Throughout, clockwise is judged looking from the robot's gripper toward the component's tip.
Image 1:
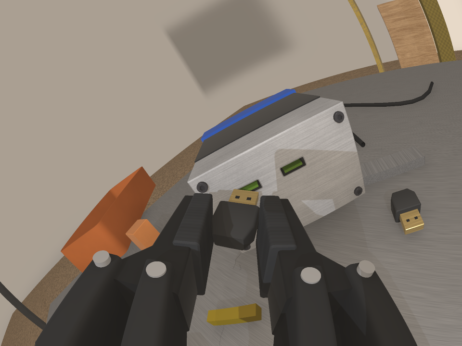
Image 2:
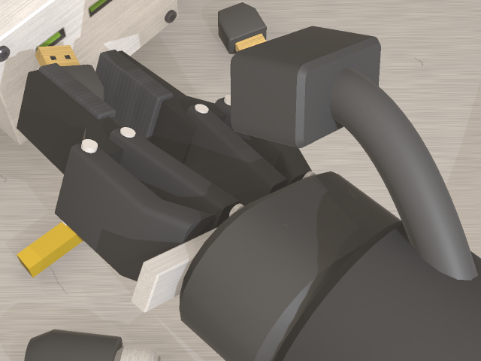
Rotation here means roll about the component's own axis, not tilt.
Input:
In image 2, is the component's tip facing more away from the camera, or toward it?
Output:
Away
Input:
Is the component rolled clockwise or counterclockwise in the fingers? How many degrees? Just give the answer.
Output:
Counterclockwise, 5°
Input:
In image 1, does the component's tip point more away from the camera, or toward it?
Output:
Away
